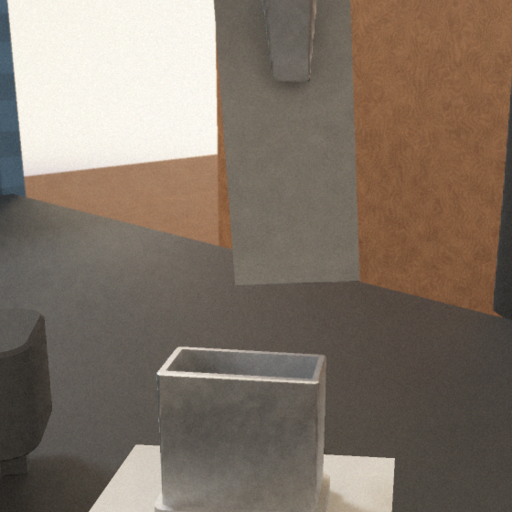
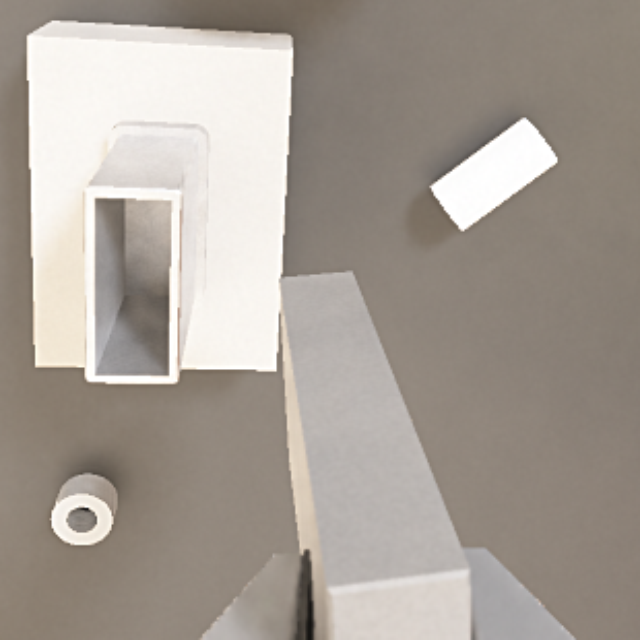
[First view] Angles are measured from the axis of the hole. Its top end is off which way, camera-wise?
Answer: Away from the camera.

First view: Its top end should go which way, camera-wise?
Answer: Toward the camera.

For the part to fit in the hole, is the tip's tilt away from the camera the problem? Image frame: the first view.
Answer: No

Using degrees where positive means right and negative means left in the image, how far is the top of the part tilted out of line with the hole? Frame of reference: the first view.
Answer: -4°

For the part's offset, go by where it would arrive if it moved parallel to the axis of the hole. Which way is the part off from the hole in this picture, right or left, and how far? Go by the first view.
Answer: Right, 15 mm

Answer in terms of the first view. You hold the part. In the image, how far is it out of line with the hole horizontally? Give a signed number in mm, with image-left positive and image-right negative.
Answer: -15 mm

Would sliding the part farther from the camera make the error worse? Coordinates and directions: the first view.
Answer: Yes

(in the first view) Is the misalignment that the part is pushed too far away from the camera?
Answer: Yes
